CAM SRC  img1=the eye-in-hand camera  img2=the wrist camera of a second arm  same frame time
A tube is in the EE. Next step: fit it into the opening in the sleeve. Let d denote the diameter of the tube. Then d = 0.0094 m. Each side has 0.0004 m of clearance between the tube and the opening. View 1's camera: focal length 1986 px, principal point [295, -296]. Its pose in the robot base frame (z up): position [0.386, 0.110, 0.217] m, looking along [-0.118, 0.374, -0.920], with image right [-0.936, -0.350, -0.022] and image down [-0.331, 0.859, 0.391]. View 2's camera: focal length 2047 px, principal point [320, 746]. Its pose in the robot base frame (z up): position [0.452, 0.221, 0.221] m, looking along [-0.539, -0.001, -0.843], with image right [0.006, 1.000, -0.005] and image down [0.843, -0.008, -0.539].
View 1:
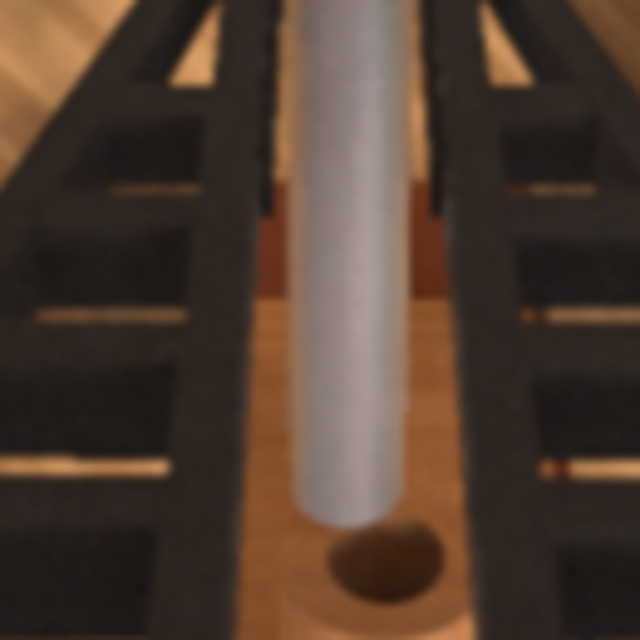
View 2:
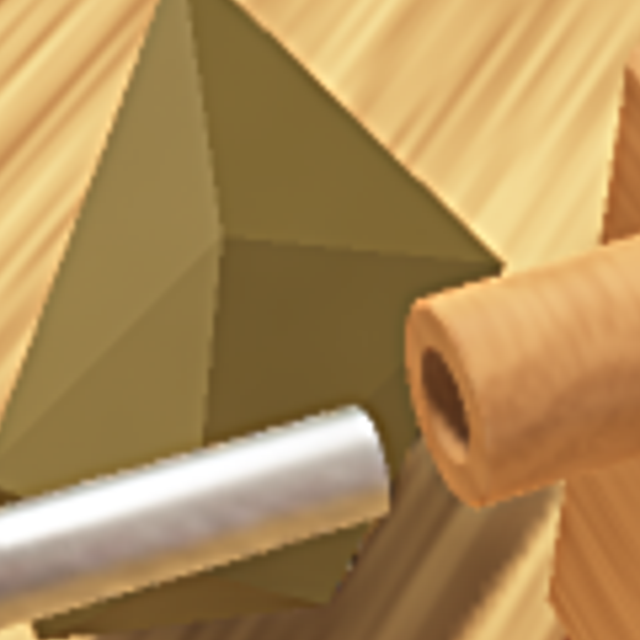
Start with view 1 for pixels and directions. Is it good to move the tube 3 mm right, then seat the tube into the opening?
Yes. It's already straight, so go ahead.
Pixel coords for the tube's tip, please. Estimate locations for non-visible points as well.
[346, 482]
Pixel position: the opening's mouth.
[385, 556]
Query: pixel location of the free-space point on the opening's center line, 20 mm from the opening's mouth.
[386, 368]
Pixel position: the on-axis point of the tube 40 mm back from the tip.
[349, 73]
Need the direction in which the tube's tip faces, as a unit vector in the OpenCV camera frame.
[0.01, 0.92, 0.40]
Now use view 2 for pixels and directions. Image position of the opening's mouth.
[444, 406]
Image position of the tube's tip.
[368, 460]
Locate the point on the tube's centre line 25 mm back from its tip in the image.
[79, 545]
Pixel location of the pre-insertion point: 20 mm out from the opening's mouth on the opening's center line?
[222, 475]
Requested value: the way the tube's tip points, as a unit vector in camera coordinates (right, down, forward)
[0.93, -0.30, 0.20]
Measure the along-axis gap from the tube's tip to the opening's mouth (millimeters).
8 mm
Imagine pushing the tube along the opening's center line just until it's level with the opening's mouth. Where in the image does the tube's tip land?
[460, 431]
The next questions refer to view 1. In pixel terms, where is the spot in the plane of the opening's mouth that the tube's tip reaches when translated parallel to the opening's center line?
[347, 558]
